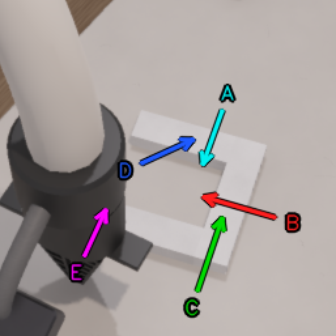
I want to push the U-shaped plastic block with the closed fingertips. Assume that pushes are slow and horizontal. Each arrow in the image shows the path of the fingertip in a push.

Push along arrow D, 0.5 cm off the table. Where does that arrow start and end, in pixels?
From [141, 163] to [192, 139]

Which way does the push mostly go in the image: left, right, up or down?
right

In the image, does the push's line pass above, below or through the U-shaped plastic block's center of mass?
Above it

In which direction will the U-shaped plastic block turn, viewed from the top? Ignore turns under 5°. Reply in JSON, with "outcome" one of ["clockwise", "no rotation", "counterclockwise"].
{"outcome": "clockwise"}
